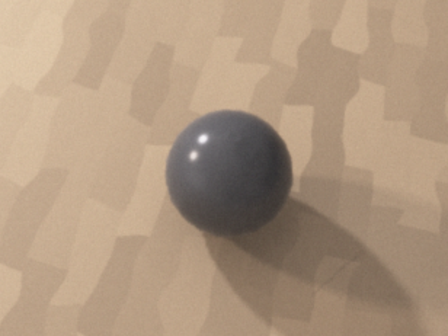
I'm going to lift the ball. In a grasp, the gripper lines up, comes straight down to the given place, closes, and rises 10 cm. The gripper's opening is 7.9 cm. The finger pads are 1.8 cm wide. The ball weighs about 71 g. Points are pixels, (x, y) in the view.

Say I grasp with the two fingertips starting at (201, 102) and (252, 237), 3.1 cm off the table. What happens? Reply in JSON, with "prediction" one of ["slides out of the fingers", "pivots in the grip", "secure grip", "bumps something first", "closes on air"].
{"prediction": "secure grip"}
